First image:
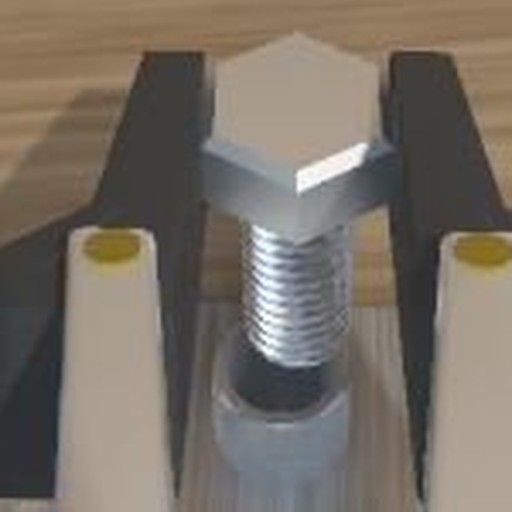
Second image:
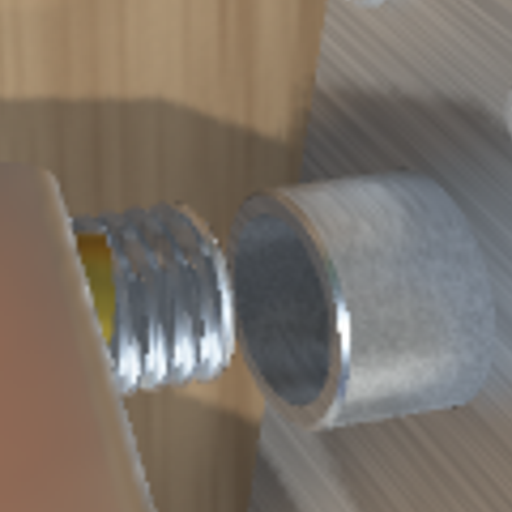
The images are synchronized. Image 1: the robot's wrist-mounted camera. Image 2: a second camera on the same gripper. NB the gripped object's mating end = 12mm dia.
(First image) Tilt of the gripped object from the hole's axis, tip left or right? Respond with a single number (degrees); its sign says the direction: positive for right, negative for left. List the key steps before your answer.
Tip at (297, 324)
30 mm back along its center line: (297, 136)
If it were straight, that would be at (297, 136)
The difference has a component of 0.0 px left
At about 9.87 px/mm, that's 0.0 / 9.87 = 0.0 mm
Its rear end leans asin(0.0 / 30) = 0° that way
Final answer: 0

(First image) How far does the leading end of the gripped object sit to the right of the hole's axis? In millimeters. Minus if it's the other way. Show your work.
Tip at (297, 324), hole at (280, 363)
Gap along the axis ≈ 6.0 mm
Pushed straight in, it lands at (297, 357)
Its miss has a component of 16.8 px right
Scale that way ≈ 8.77 px/mm
Offset = 16.8 / 8.77 = 1.9 mm
Final answer: 1.9
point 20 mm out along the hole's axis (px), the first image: (279, 247)
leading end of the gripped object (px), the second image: (196, 290)
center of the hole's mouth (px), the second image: (280, 309)
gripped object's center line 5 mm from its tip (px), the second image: (127, 300)
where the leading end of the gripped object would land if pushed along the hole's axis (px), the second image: (277, 278)
